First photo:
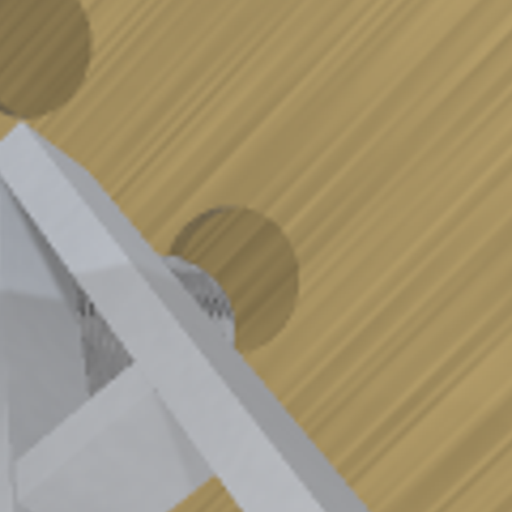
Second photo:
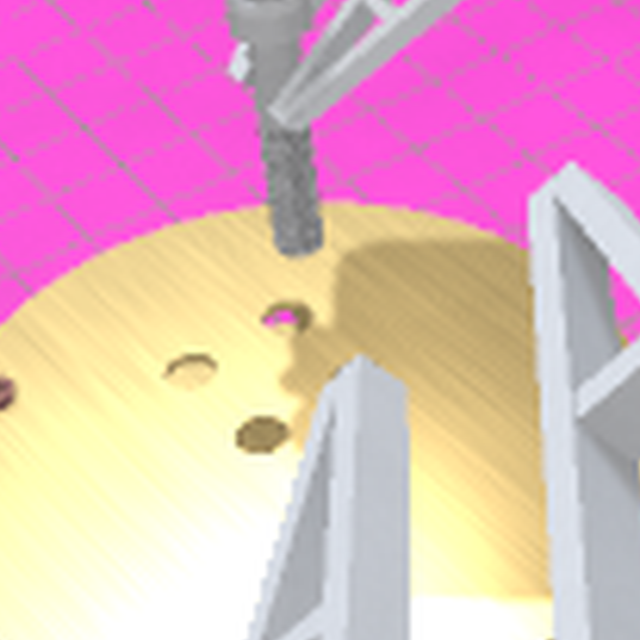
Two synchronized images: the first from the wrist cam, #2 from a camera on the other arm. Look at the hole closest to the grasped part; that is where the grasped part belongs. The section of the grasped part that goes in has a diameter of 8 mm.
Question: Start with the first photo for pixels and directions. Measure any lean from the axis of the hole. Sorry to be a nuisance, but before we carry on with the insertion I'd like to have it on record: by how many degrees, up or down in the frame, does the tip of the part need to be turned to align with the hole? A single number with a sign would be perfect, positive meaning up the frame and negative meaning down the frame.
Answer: +2°
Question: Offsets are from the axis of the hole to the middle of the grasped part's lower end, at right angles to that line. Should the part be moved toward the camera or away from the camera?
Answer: away from the camera
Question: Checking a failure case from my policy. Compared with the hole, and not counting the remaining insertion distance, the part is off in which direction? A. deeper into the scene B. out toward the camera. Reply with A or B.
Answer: B
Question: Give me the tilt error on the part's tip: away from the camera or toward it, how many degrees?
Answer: Away from the camera, 6°
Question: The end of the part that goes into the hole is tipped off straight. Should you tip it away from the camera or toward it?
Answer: toward
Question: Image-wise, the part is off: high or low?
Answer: Low
